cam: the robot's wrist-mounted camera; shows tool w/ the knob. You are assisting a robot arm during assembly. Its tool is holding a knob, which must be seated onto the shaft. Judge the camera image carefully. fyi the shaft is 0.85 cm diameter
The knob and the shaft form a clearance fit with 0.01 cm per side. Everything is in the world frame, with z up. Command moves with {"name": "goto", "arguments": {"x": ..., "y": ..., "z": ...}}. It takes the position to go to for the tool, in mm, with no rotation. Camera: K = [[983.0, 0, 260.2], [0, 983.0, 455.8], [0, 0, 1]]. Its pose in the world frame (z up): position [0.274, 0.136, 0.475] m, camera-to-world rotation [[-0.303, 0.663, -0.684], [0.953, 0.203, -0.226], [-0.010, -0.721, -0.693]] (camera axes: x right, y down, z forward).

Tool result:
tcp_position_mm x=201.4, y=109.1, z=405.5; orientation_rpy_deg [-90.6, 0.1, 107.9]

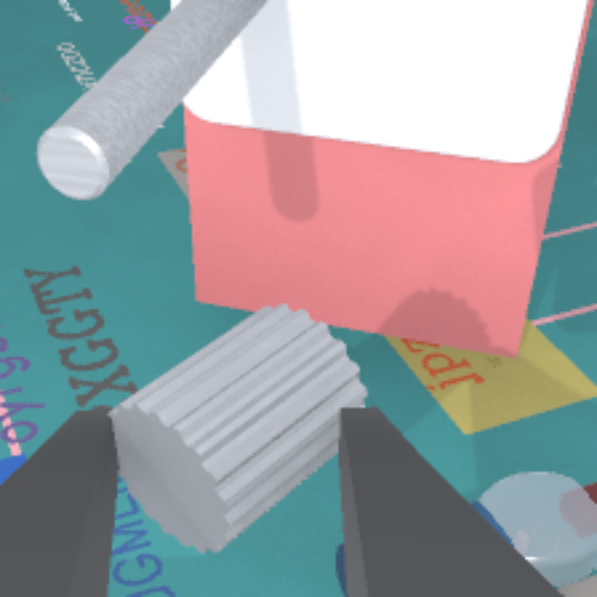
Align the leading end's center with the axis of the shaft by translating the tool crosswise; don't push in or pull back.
{"name": "goto", "arguments": {"x": 201.4, "y": 81.4, "z": 424.8}}
